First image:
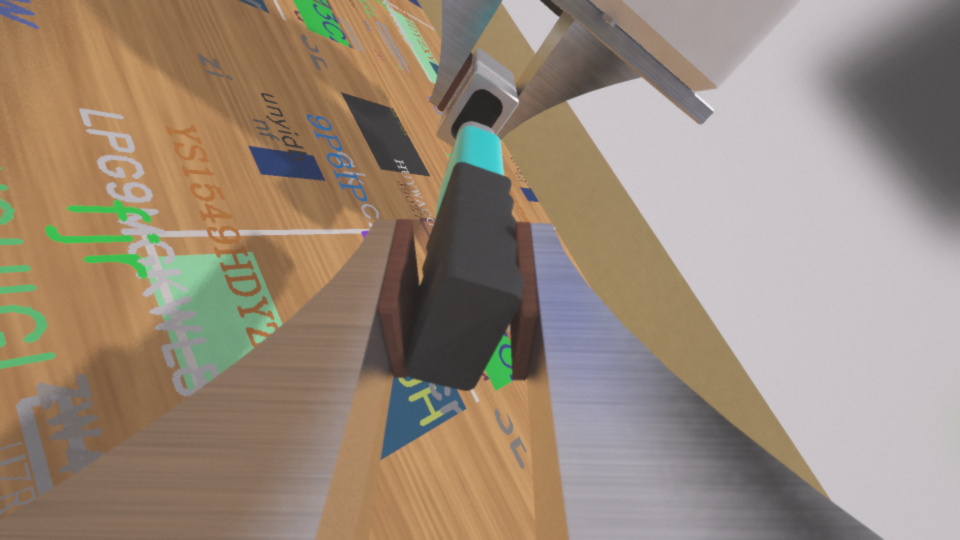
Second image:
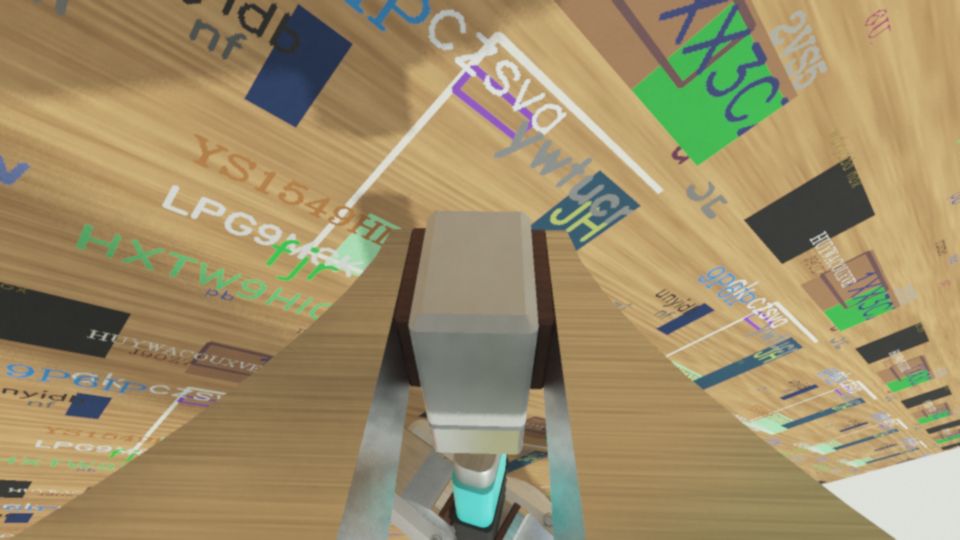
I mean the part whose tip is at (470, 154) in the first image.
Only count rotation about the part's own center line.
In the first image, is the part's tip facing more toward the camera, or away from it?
away
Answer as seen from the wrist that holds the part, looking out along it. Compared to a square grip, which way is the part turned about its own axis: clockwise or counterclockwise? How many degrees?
clockwise, 18.6°
